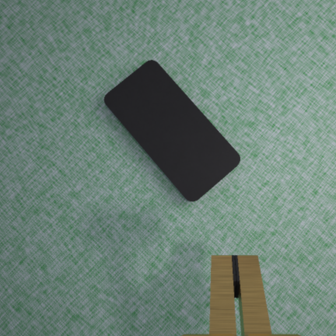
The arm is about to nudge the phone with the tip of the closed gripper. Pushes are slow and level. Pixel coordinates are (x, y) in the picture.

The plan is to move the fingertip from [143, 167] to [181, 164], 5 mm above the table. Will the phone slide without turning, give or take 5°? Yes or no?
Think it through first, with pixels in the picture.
In the picture, it goes mostly right.
The center of mass is at [172, 129].
The push's line passes below the center of mass.
Pushing right, below the center of mass, turns it counterclockwise.
Answer: No
